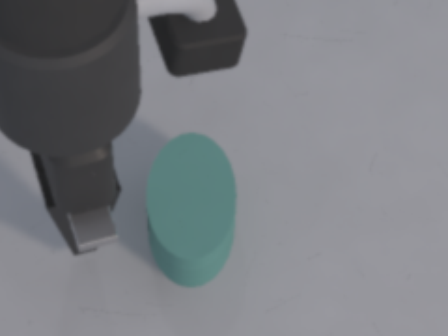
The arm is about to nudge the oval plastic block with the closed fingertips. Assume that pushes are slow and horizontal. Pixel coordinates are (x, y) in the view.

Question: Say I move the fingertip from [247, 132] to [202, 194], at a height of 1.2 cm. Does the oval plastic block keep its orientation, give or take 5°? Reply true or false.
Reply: true

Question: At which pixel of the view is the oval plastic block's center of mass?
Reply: [191, 209]
